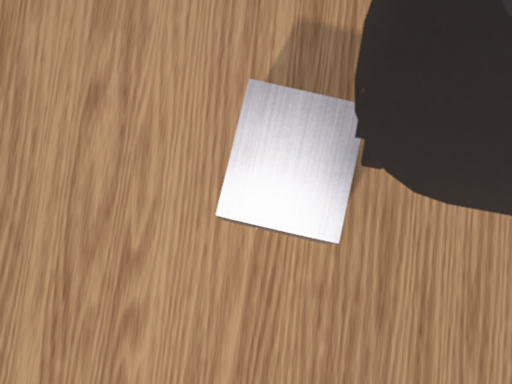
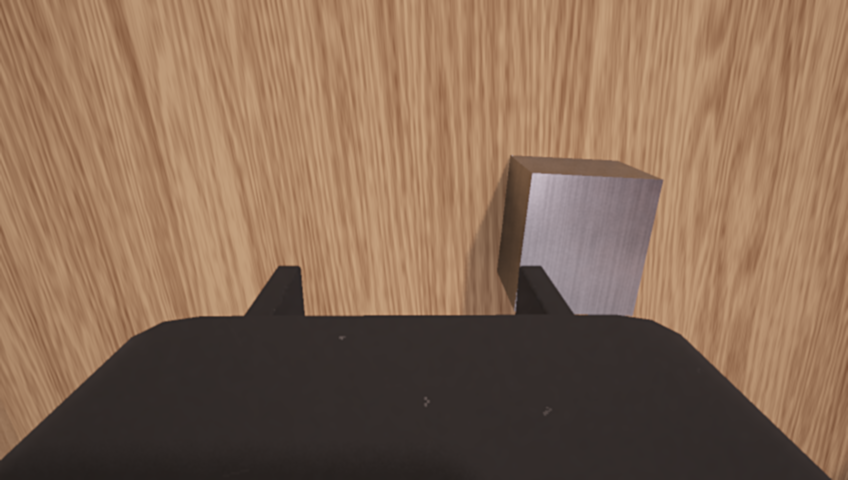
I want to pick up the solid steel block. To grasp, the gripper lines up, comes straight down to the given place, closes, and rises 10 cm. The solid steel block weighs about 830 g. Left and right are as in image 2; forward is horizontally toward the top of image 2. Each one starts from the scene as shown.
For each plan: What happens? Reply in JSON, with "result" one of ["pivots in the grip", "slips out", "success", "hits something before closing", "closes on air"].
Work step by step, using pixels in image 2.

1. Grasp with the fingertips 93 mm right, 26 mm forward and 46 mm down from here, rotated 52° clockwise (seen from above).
Open fingertips: (588, 115) and (670, 249)
Their height above the table: 14 mm
Way in: clear.
The fingers overlap it by 26 mm from their tips.
They meet a corner or a slope.
That's too steep for friction to hold.
Answer: {"result": "slips out"}

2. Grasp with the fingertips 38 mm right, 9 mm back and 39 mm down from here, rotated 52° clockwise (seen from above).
Open fingertips: (450, 205) and (544, 327)
Their height above the table: 21 mm
Way in: clear.
The fingers overlap it by 19 mm from their tips.
They meet a corner or a slope.
That's too steep for friction to hold.
Answer: {"result": "slips out"}
